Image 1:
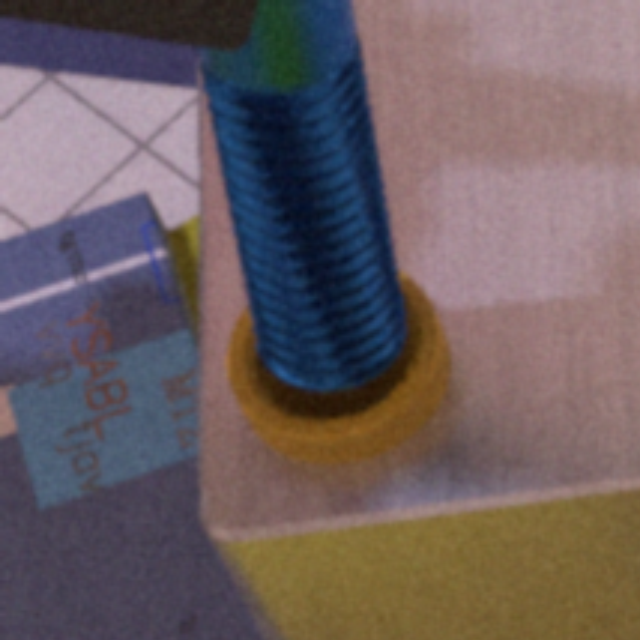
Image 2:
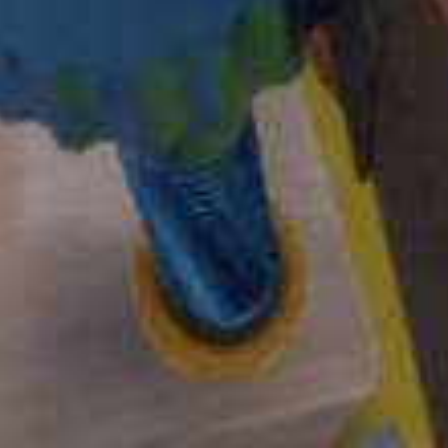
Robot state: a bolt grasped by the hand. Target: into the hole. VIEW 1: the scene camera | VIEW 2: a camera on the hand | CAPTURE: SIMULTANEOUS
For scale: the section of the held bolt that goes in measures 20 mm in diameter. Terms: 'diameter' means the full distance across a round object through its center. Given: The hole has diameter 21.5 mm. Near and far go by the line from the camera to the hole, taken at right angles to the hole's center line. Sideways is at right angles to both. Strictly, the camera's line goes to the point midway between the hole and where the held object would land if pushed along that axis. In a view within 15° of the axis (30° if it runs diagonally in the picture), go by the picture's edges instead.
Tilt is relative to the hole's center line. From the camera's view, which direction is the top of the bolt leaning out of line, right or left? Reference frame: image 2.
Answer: Left
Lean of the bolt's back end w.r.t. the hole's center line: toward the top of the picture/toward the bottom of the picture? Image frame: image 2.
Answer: up
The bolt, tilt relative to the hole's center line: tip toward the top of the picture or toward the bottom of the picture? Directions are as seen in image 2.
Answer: down
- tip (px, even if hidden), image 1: (332, 338)
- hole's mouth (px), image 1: (332, 345)
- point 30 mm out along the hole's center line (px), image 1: (272, 217)
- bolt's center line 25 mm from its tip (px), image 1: (308, 209)
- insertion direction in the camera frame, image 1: [0.05, 0.46, 0.88]
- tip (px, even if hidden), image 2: (219, 260)
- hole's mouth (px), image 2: (218, 266)
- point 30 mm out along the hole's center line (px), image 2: (230, 211)
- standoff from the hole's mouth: 1.8 mm
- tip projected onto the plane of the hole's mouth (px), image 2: (218, 263)
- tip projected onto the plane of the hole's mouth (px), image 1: (336, 346)
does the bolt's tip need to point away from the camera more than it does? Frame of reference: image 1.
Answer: yes
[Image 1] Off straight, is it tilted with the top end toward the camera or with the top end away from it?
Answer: Top away
